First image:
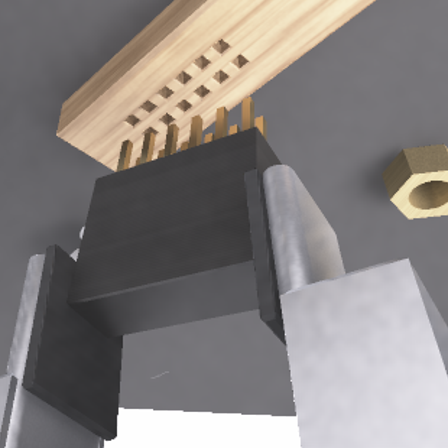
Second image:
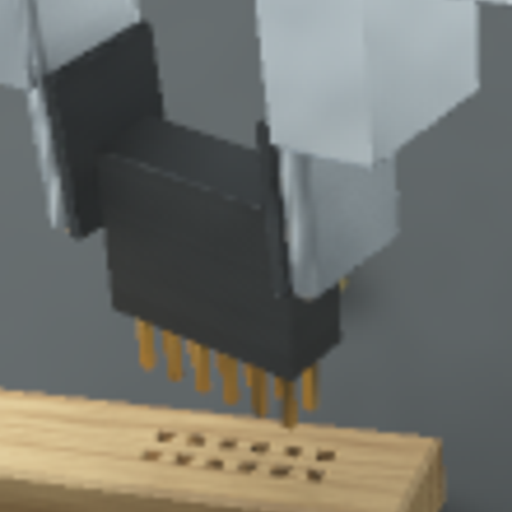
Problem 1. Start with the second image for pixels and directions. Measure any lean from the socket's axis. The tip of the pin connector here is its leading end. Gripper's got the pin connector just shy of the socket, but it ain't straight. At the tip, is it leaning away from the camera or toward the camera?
Away
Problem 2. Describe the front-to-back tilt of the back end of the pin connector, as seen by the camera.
Leaning toward the camera
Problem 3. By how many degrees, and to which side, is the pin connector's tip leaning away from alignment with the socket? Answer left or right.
3 degrees, left
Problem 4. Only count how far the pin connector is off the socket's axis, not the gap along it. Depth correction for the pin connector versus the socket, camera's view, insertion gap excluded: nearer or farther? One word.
nearer
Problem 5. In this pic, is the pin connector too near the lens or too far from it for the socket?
Too far
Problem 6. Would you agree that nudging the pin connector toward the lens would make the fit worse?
No
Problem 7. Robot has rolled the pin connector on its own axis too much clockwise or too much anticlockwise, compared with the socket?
clockwise
